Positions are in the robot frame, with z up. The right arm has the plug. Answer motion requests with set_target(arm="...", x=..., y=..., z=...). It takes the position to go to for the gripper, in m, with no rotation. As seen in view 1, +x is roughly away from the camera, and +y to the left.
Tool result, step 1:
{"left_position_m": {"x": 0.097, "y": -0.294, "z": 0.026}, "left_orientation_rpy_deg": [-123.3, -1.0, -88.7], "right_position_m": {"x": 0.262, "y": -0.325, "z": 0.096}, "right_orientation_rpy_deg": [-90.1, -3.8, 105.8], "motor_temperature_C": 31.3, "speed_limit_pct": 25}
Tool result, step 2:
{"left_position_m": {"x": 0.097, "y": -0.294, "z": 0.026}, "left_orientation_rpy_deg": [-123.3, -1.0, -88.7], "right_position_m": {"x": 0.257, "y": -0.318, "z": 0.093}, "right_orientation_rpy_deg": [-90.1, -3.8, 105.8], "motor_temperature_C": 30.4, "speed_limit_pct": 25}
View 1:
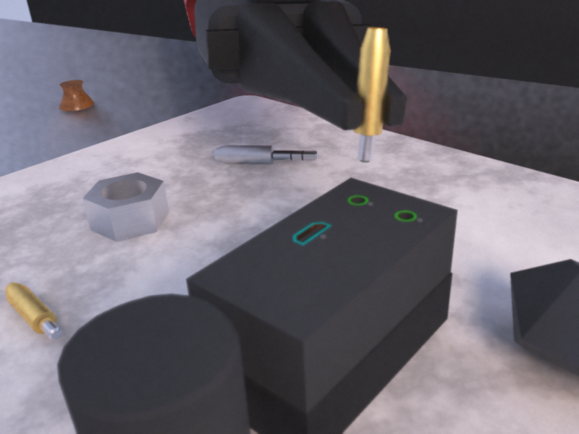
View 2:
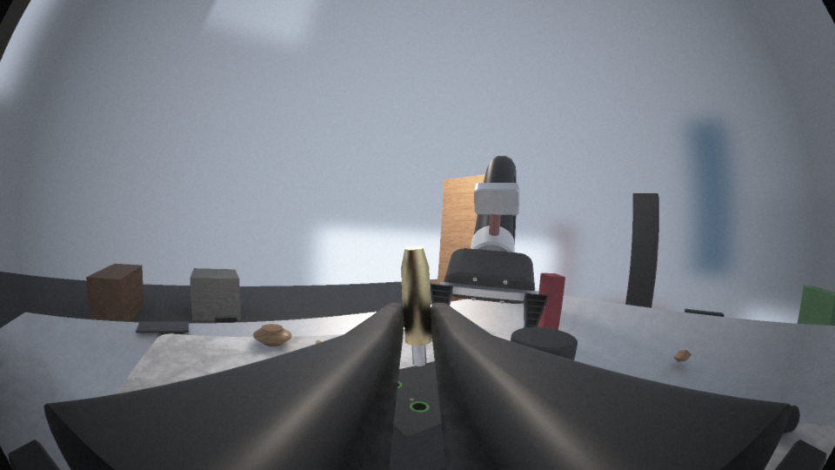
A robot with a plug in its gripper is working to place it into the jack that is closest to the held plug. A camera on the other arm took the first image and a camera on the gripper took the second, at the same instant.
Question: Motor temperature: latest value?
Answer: 30.4 C
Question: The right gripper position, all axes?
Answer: {"x": 0.257, "y": -0.318, "z": 0.093}
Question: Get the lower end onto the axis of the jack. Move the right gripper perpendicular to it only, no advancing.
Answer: set_target(arm="right", x=0.260, y=-0.316, z=0.093)
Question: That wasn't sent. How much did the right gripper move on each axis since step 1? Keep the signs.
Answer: {"x": -0.005, "y": 0.007, "z": -0.003}
